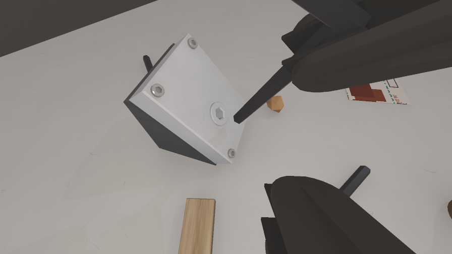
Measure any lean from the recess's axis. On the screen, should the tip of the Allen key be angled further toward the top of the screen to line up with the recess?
Yes

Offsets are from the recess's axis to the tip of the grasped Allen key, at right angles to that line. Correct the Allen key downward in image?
No

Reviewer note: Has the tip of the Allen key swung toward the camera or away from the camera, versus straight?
The tip has swung 25° away from the camera.

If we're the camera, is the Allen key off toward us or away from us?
away from us

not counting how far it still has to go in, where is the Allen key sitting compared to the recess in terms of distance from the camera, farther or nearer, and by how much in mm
farther, 5 mm

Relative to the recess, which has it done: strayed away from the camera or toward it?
away
